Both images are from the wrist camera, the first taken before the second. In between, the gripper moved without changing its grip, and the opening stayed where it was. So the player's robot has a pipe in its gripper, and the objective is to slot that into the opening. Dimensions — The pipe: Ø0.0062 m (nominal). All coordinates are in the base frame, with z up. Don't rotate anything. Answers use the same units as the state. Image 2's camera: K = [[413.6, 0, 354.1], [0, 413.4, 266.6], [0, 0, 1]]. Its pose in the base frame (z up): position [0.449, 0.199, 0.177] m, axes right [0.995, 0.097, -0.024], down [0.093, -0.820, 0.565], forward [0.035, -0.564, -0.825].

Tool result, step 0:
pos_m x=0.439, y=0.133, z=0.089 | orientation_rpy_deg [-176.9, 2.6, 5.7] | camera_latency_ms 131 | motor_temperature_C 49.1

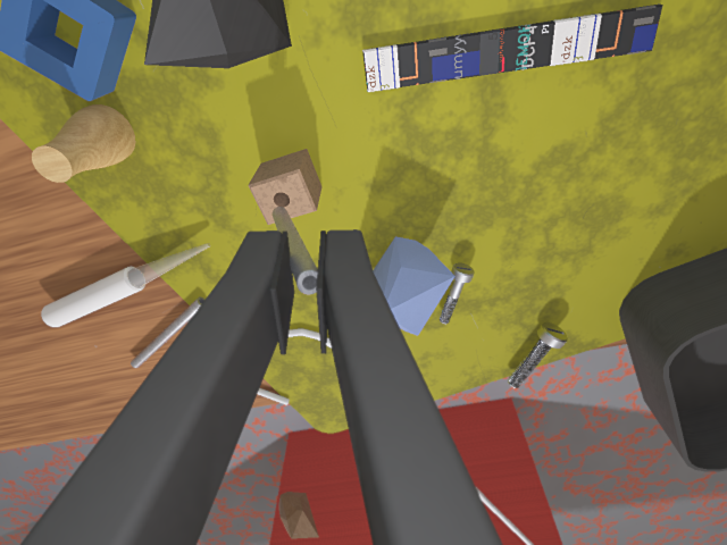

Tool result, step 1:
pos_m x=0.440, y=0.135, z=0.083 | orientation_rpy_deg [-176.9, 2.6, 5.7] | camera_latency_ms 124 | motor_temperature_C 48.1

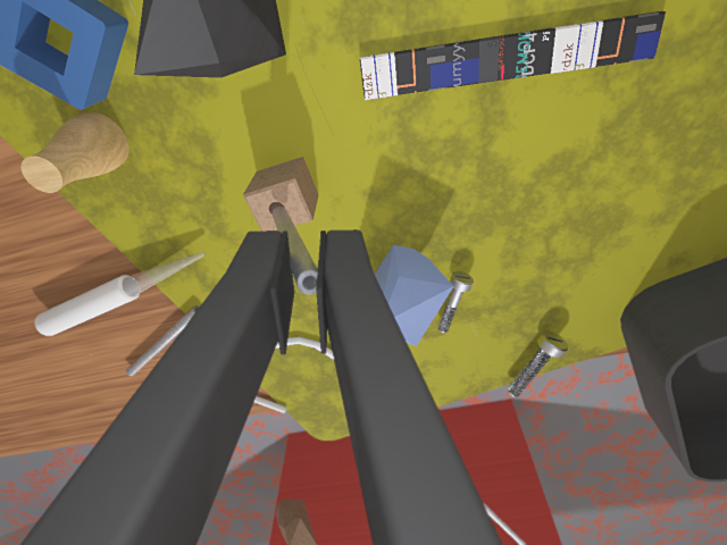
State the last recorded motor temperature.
48.1 C

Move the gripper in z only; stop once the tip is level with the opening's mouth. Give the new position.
x=0.440, y=0.135, z=0.079
